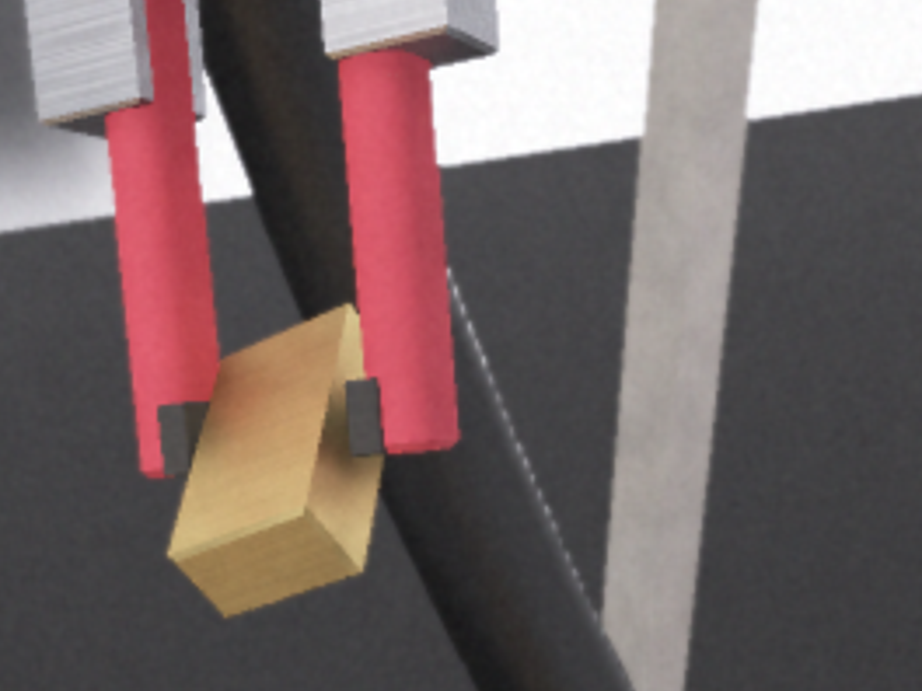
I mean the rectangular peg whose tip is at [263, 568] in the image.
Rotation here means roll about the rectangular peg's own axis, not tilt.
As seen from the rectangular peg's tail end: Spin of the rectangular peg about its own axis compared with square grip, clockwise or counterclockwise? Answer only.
clockwise
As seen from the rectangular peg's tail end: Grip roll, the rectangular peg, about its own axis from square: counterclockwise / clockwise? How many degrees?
clockwise, 11 degrees
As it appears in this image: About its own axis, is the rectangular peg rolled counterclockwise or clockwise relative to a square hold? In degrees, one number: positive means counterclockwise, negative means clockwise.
11
